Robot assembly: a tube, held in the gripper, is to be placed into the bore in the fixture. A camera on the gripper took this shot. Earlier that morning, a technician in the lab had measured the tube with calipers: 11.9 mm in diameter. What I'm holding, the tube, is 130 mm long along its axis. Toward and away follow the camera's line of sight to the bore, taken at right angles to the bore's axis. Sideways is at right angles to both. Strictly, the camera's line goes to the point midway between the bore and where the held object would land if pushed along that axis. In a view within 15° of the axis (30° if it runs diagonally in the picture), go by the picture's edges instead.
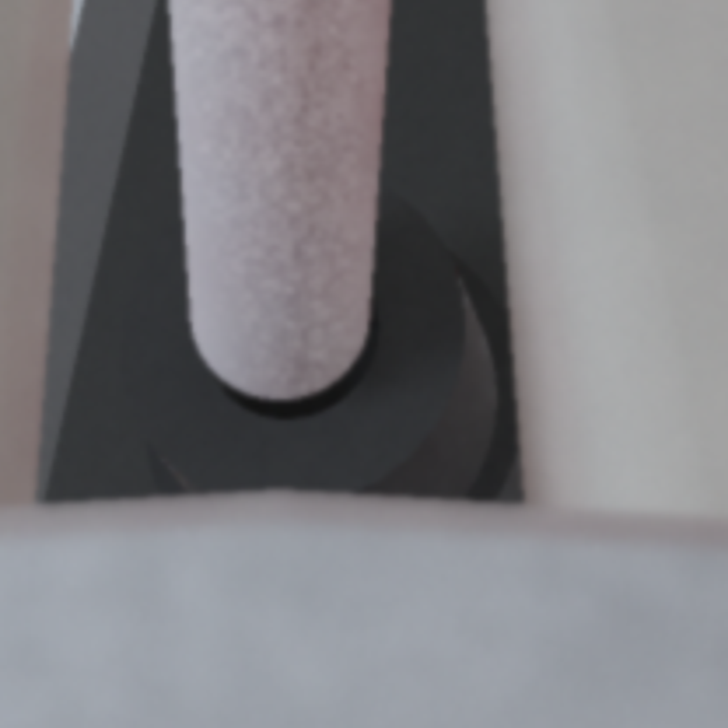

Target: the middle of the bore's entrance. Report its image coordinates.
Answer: [291, 331]
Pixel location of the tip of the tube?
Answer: [279, 312]
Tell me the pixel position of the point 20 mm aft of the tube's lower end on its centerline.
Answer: [279, 194]
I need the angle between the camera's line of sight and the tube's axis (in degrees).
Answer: 21
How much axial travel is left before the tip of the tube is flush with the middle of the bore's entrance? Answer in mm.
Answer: 3.8 mm
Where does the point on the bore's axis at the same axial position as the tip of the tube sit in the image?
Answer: [280, 312]
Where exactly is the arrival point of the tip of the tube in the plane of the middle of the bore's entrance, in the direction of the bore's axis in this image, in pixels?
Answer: [291, 331]
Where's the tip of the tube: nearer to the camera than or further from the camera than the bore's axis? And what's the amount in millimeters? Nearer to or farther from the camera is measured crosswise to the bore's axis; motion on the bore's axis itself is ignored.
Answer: 0.0 mm
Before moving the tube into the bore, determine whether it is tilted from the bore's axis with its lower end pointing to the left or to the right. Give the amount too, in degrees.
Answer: 10° left
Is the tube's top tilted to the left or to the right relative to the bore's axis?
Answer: Right
